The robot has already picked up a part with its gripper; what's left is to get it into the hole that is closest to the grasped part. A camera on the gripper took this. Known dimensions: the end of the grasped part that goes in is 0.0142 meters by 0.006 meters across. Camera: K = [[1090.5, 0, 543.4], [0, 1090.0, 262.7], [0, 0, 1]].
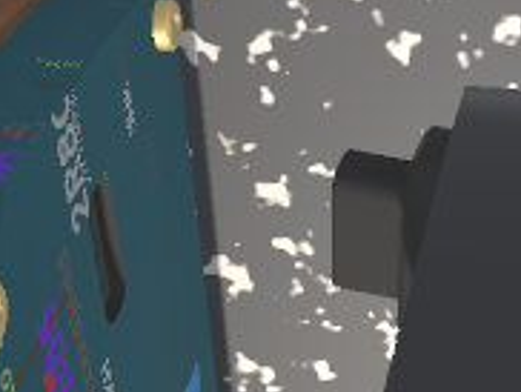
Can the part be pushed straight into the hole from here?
No. Swing the part's back end 8° up in the image and 6° away from the camera, pivoting on its tip. Turn it 3° clockwise, as seen from its back end. Move the part 4.3 mm down in the image. Then push it straight in.
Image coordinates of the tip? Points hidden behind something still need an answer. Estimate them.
[340, 219]
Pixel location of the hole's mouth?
[108, 251]
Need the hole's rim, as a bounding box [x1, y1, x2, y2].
[88, 178, 125, 323]
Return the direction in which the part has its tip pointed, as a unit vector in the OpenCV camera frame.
[-0.98, -0.19, 0.04]
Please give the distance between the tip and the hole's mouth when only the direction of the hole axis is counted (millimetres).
21.5 mm
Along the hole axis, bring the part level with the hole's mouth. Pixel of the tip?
[111, 206]
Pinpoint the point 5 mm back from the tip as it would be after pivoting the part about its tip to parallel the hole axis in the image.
[392, 222]
